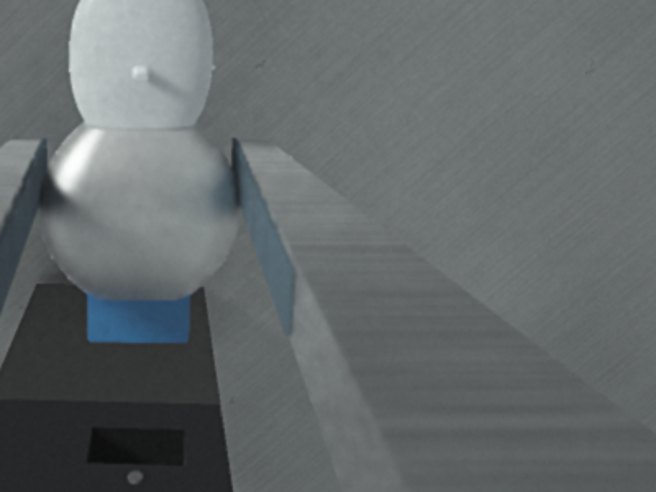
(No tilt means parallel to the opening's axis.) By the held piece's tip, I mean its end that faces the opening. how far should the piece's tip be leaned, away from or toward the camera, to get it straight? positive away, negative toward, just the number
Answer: -2.8°

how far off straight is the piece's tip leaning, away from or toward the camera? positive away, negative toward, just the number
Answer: +2.8°

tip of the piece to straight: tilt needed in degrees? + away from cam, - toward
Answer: -2.8°
